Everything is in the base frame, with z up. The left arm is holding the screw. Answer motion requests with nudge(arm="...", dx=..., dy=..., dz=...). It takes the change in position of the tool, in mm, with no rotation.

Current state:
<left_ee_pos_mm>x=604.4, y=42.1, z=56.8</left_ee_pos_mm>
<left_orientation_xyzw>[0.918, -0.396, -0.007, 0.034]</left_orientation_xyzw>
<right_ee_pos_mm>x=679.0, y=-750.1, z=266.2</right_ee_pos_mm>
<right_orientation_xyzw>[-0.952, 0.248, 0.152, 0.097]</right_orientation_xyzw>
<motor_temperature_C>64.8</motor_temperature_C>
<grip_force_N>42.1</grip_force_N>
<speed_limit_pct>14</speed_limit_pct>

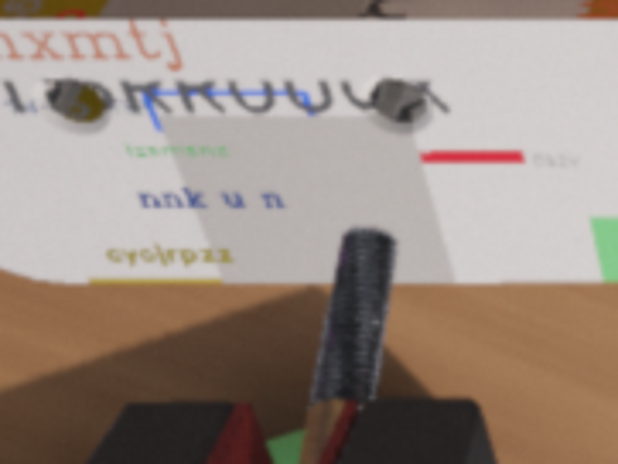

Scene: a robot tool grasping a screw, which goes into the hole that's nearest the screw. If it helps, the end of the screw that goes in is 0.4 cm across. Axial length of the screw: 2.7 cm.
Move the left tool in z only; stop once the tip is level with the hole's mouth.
nudge(arm="left", dx=0.0, dy=0.0, dz=-18.0)
